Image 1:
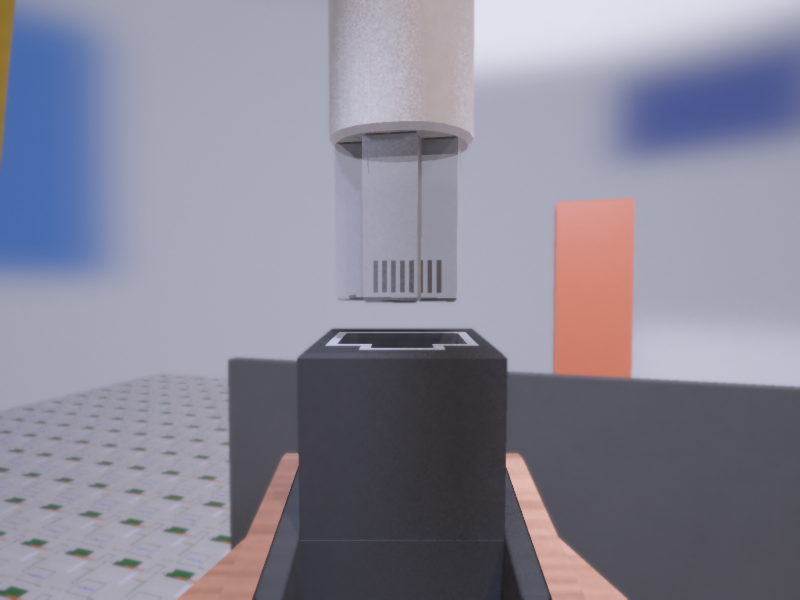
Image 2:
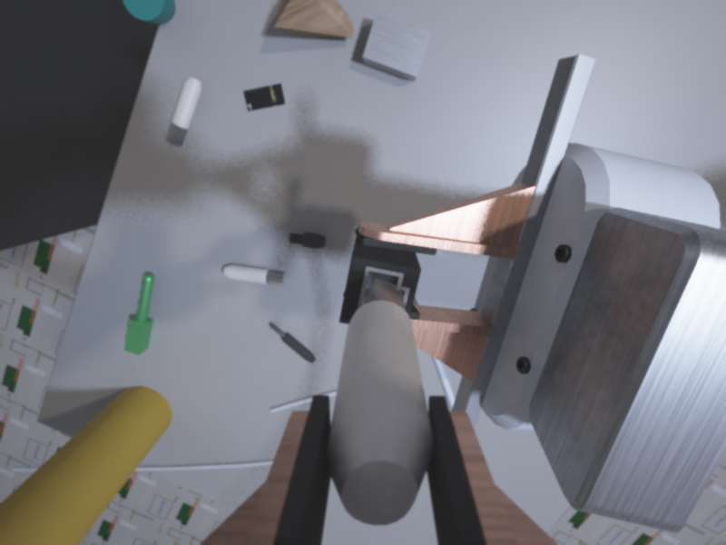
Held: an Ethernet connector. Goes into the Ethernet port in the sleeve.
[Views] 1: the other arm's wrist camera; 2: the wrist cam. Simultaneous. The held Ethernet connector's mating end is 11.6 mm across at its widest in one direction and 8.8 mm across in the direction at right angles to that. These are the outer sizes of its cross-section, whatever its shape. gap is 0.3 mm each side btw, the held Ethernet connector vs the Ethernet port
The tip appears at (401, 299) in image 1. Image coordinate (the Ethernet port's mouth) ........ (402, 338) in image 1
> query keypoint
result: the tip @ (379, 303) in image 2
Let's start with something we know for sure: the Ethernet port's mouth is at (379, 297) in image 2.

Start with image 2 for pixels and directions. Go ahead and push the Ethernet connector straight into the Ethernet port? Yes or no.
No. Twist the Ethernet connector 10.6° counterclockwise, as seen from its tail end. Then push it straight in.
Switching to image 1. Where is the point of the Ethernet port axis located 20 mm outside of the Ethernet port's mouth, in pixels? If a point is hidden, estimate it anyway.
(402, 138)
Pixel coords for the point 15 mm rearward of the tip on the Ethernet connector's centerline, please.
(401, 148)
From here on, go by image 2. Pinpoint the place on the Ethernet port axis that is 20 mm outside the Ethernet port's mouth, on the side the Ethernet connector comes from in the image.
(379, 333)
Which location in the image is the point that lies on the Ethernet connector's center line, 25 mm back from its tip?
(379, 356)
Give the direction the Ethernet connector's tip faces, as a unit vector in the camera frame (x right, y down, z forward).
[0.03, -0.30, 0.95]
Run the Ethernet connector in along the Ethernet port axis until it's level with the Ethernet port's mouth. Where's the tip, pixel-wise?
(379, 297)
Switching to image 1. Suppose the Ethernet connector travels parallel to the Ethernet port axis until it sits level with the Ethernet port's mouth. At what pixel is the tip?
(401, 338)
